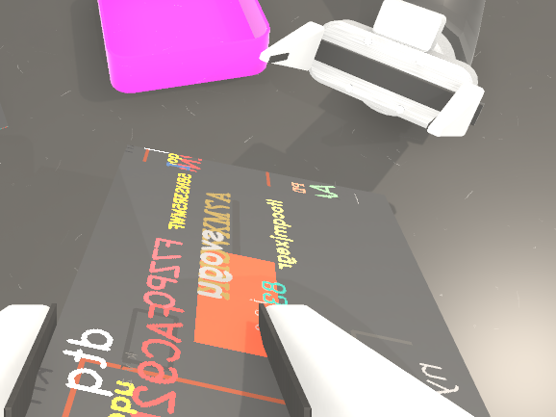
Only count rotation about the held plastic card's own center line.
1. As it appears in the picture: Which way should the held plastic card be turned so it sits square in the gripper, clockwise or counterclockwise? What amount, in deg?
Counterclockwise, 9 degrees
